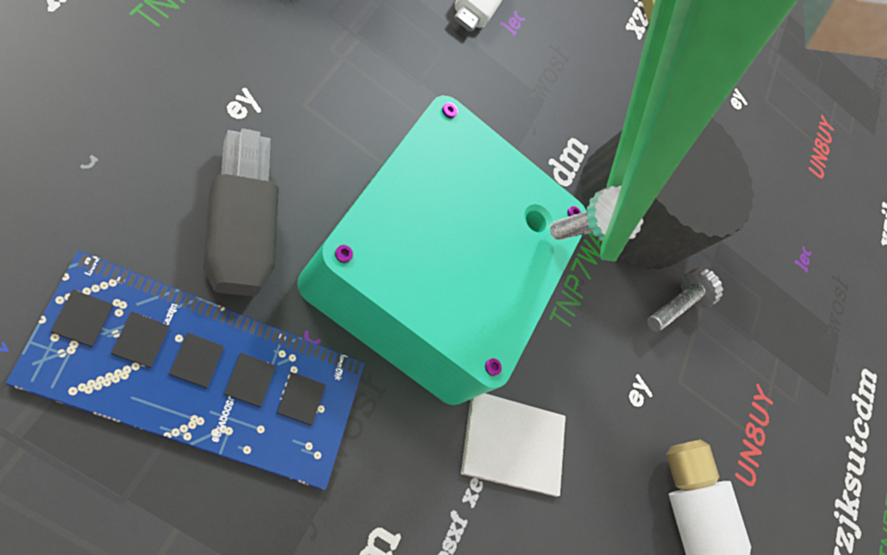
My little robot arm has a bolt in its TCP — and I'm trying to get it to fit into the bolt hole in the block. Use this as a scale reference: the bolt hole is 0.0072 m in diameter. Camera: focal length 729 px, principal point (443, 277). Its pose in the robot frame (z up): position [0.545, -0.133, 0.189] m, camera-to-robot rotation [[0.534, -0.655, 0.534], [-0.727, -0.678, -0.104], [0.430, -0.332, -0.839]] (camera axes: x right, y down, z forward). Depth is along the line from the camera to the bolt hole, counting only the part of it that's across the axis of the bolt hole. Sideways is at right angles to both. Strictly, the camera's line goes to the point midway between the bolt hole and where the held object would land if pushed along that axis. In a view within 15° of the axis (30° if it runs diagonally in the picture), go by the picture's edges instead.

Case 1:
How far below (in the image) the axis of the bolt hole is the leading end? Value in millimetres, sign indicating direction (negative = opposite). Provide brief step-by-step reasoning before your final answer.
Leading end at (558, 230), bolt hole at (538, 219)
Gap along the axis ≈ 4.1 mm
Pushed straight in, it lands at (550, 235)
Its miss has a component of 20.0 px toward the bottom of the picture
Scale that way ≈ 3.36 px/mm
Offset = 20.0 / 3.36 = 6.0 mm
Final answer: 6.0
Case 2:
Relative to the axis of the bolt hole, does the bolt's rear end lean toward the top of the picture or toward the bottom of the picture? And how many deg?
10° down
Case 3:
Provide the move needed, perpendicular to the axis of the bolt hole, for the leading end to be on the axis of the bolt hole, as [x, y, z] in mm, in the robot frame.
[1.4, 5.8, 0.0]
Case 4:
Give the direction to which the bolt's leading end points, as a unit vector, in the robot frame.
[0.26, 0.11, -0.96]
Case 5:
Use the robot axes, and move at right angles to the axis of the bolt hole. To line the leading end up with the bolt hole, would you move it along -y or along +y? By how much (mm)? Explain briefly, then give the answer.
Move toward the bottom of the picture ≈ -6.0 mm, along [-0.24, -0.97, 0.00]
Move to the far side ≈ 0.0 mm, along [0.97, -0.24, 0.00]
y: -6.0 × -0.97 + 0.0 × -0.24 = 5.8 mm
Final answer: 5.8 mm +y
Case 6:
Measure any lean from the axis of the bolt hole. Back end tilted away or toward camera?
toward
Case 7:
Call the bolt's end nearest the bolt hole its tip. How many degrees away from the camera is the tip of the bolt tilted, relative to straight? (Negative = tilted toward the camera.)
14°
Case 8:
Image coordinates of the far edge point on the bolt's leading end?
(565, 225)
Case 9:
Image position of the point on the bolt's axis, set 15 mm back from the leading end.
(585, 223)
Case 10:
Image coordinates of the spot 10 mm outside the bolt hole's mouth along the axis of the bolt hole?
(557, 205)
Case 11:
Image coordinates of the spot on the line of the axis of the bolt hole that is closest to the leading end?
(546, 213)
